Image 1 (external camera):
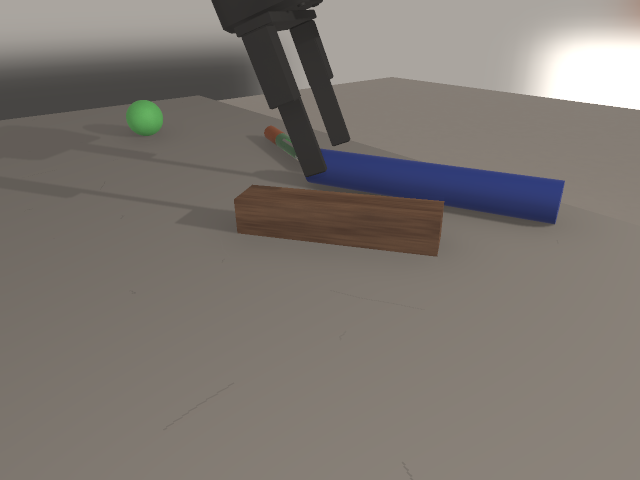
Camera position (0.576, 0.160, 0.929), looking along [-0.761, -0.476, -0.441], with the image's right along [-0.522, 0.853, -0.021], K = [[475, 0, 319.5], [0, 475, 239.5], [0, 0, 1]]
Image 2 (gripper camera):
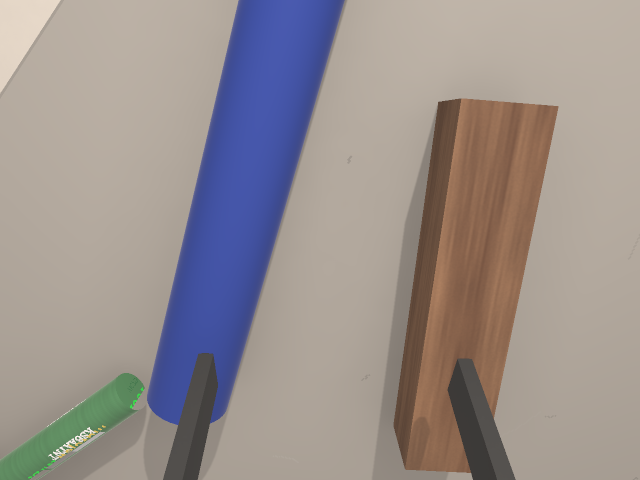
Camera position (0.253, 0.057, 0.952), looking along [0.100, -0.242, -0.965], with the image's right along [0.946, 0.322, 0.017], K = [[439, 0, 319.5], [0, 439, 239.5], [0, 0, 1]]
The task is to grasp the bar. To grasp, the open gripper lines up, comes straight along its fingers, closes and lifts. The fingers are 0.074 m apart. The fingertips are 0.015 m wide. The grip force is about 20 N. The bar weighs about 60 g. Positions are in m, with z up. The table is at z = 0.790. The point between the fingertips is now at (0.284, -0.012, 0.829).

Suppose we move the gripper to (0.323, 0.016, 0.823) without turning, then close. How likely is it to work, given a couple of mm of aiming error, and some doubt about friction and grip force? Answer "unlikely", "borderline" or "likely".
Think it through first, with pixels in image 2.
Open fingertips: (363, 315) and (591, 320)
Their height above the table: 0.033 m
Way in: clear.
Between the pads: nothing. They close 0.006 m short of it.
Answer: unlikely
